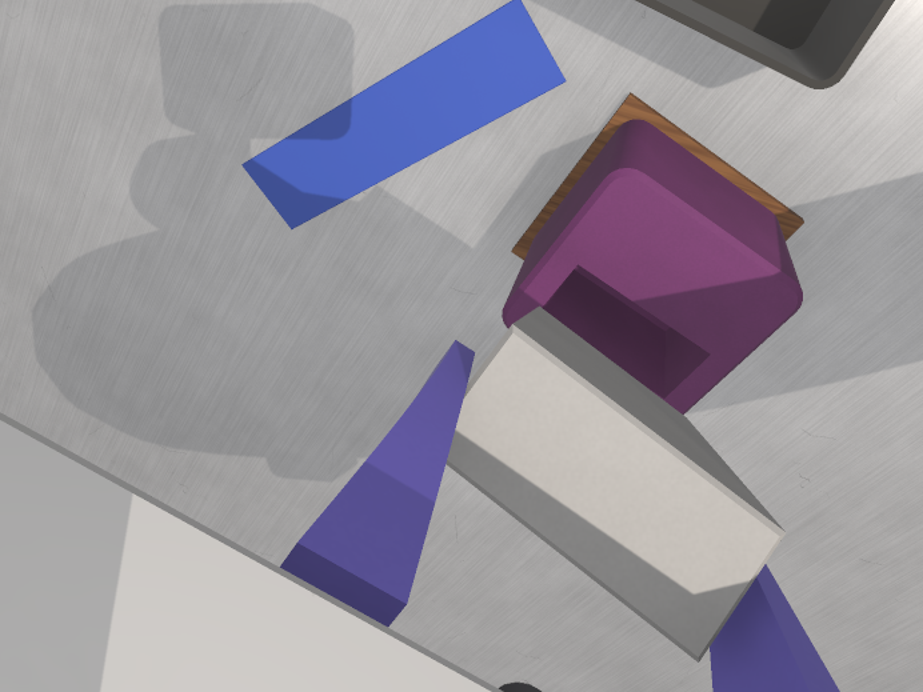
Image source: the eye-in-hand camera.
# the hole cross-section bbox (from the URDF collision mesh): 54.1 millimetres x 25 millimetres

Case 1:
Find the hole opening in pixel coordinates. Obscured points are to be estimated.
(622, 334)
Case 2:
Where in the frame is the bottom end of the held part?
(588, 393)
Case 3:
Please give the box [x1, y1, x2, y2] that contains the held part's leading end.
[495, 310, 681, 479]
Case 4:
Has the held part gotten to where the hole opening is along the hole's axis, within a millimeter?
no
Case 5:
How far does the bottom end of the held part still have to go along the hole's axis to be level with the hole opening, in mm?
35.1 mm
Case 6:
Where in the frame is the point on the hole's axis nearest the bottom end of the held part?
(613, 407)
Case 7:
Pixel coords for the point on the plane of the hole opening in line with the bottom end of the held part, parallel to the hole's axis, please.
(601, 322)
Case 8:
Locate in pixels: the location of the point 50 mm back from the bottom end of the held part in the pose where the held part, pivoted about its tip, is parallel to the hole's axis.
(559, 553)
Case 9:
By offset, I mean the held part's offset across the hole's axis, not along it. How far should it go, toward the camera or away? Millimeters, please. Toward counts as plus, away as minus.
-3.3 mm
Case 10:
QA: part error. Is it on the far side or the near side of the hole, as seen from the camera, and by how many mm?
Near side, 3.3 mm
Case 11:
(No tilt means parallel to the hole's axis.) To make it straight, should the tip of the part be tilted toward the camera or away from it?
The tip should be tilted 32° toward the camera.
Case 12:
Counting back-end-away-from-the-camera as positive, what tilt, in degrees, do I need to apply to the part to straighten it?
32 degrees
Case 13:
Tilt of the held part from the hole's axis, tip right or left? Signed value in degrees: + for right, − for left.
-4
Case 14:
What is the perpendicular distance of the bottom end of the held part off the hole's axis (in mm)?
8.4 mm
